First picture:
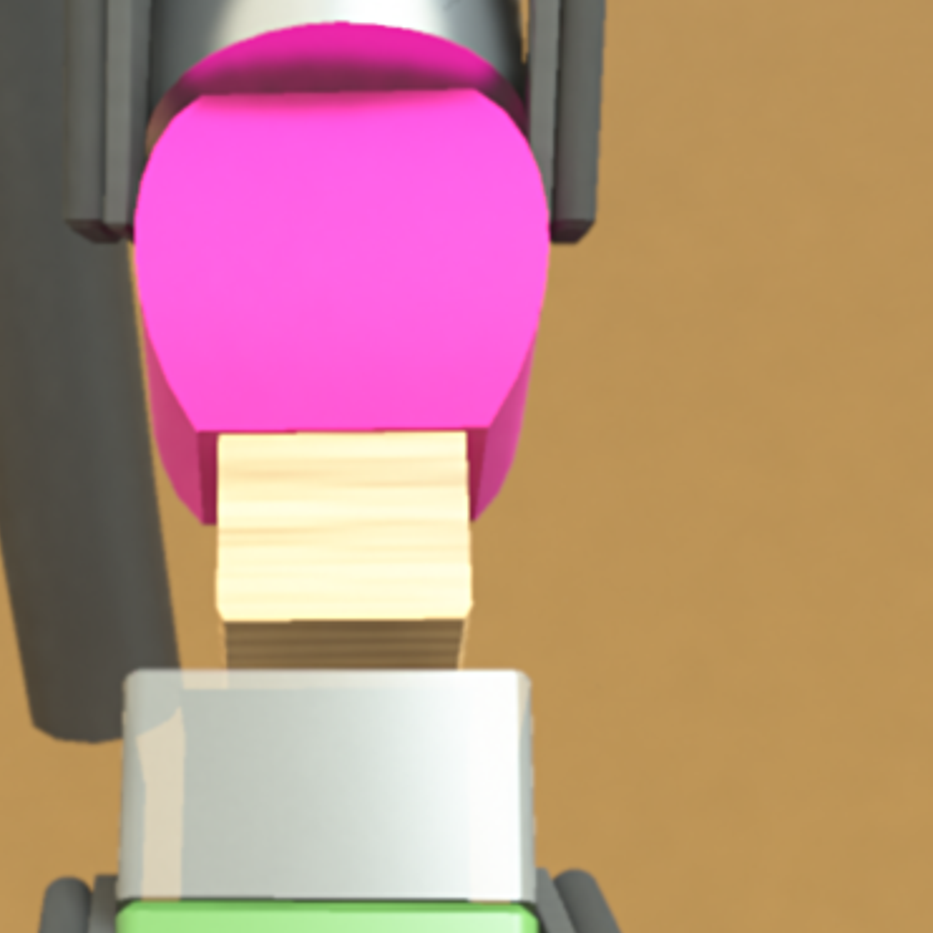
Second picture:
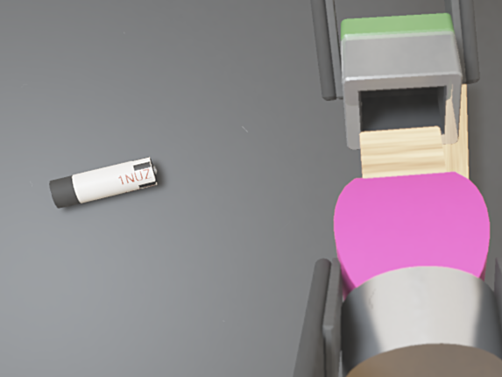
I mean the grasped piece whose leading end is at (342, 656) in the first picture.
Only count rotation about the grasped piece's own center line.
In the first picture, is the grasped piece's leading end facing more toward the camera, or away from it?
toward
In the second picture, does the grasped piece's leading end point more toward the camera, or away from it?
away
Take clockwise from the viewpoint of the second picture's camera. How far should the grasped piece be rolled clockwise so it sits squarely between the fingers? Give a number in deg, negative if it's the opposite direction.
2.3
